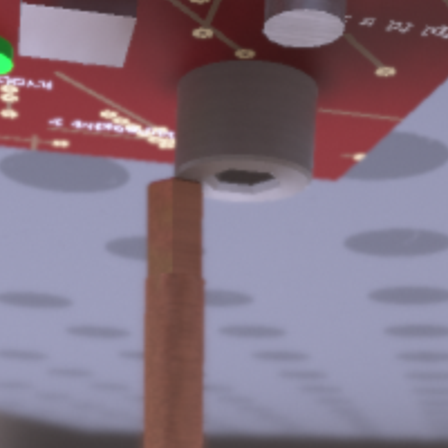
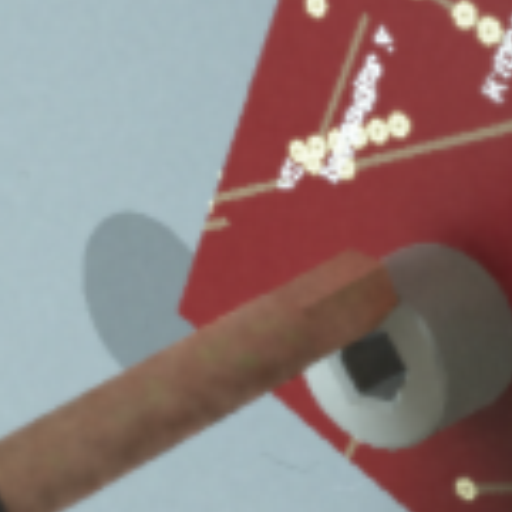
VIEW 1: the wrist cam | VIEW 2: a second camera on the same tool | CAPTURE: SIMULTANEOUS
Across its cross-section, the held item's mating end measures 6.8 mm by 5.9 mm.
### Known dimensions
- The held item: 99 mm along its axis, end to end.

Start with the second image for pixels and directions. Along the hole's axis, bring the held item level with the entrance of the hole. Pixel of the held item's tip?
[369, 285]
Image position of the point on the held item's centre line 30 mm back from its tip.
[92, 440]
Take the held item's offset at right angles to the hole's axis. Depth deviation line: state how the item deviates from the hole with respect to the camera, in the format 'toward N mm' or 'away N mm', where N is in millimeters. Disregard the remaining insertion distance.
toward 4.6 mm
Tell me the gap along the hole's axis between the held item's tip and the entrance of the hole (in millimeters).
0.3 mm
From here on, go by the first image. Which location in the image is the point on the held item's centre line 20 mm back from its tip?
[173, 373]
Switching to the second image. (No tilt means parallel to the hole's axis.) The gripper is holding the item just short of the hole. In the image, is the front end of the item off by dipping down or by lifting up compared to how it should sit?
up
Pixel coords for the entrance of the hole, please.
[366, 366]
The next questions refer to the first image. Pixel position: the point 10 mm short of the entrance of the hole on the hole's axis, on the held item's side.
[237, 278]
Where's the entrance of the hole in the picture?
[242, 182]
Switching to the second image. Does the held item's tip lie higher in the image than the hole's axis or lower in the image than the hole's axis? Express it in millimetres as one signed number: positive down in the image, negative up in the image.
-5.8
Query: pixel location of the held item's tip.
[367, 286]
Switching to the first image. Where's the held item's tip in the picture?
[175, 186]
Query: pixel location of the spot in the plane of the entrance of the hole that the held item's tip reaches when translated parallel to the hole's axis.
[175, 183]
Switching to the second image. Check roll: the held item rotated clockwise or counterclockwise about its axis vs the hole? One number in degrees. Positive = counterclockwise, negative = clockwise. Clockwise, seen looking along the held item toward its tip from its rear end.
-15
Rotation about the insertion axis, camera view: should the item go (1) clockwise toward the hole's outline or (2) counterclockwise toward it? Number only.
2
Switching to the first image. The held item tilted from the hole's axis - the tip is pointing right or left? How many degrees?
left, 2°
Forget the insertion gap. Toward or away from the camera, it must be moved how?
Toward the camera
